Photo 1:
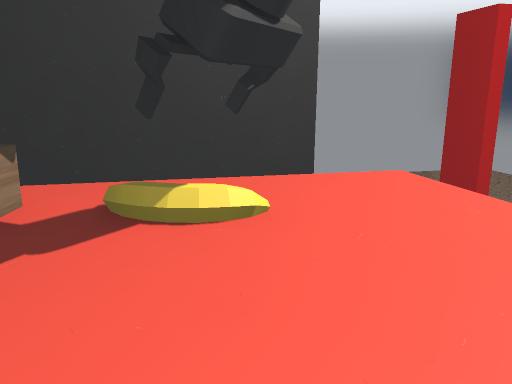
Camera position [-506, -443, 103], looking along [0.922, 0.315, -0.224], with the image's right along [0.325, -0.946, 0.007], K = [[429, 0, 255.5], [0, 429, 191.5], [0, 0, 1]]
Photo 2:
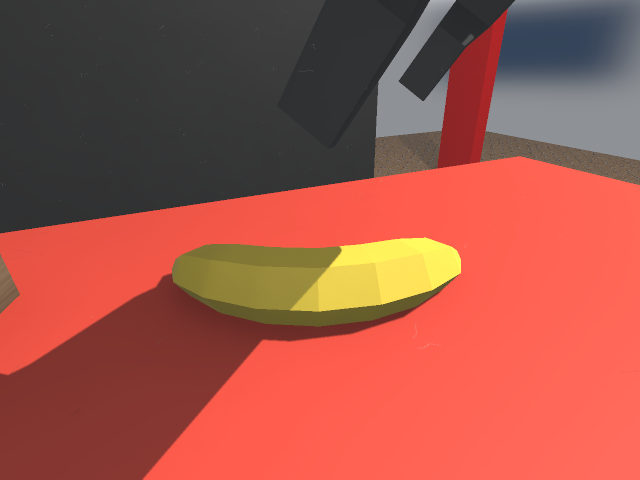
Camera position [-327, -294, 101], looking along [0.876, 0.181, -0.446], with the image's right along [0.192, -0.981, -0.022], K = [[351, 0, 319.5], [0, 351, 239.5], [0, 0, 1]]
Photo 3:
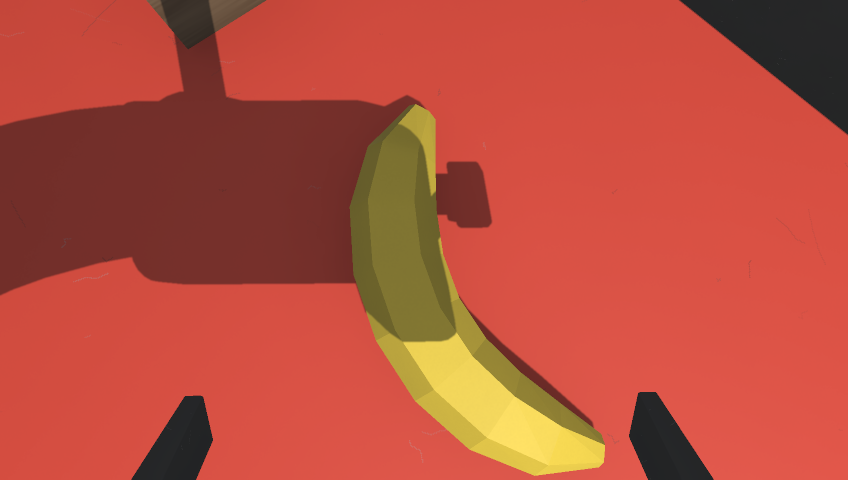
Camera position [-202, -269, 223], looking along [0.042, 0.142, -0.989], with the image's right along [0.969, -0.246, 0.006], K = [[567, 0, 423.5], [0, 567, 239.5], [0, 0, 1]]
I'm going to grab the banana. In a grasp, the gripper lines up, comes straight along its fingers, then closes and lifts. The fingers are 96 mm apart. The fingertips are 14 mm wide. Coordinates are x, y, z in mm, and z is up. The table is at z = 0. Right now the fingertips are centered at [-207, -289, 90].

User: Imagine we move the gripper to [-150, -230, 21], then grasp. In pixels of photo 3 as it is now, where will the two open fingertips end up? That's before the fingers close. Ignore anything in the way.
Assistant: [401, 187] and [663, 185]

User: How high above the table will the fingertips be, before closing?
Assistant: 21 mm

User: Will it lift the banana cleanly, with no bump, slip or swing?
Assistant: No.
